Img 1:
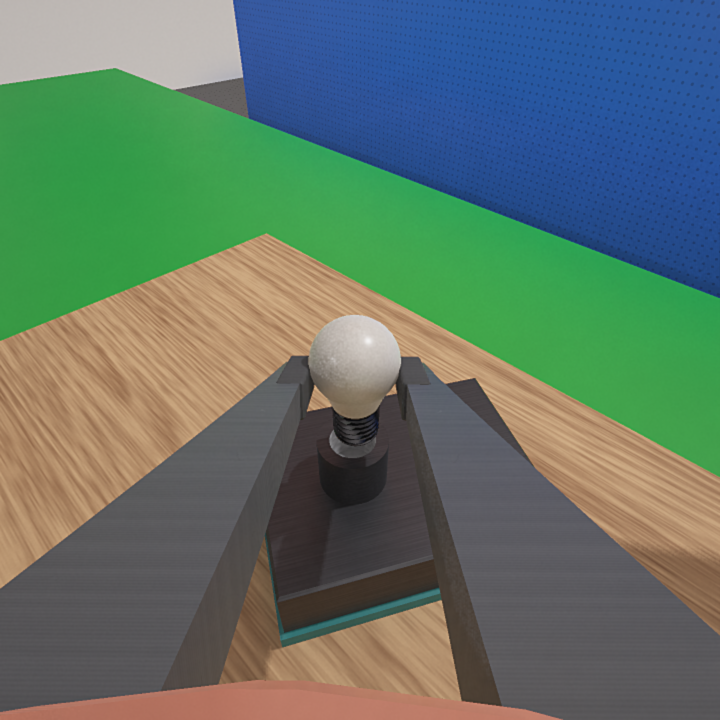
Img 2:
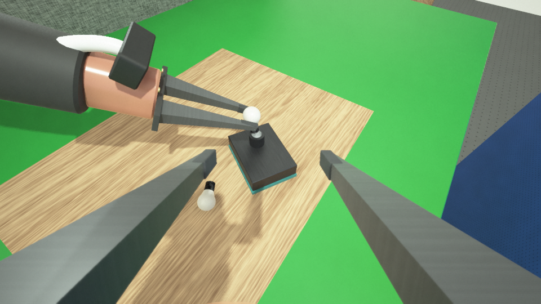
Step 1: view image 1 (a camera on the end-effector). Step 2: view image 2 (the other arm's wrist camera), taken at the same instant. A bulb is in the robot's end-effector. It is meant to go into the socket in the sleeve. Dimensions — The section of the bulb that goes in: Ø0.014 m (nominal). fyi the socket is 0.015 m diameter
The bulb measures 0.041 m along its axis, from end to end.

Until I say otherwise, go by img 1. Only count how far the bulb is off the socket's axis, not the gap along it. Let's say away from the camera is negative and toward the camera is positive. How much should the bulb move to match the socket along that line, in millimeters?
-3.6 mm
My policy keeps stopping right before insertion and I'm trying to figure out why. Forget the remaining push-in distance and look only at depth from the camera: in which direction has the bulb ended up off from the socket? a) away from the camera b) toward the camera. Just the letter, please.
b
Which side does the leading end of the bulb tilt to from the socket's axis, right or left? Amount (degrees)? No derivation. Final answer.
Right, 1 degree
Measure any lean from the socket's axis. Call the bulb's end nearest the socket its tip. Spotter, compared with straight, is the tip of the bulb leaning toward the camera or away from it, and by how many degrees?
Away from the camera, 5°
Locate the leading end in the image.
[356, 428]
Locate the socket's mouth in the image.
[352, 439]
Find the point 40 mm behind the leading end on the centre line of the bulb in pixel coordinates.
[354, 330]
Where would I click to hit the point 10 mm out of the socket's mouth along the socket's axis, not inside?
[352, 418]
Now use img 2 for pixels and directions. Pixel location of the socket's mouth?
[256, 134]
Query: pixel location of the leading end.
[254, 130]
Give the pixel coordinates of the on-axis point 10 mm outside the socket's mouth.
[256, 129]
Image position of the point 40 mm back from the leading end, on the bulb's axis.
[250, 109]
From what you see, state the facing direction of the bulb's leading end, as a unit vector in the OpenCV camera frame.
[0.05, 0.60, 0.80]
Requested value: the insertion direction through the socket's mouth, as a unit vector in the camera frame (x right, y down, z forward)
[-0.03, 0.61, 0.80]
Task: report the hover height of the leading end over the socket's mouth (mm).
9.4 mm
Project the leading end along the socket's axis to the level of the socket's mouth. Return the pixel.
[254, 134]
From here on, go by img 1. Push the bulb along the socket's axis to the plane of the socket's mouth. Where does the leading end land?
[356, 448]
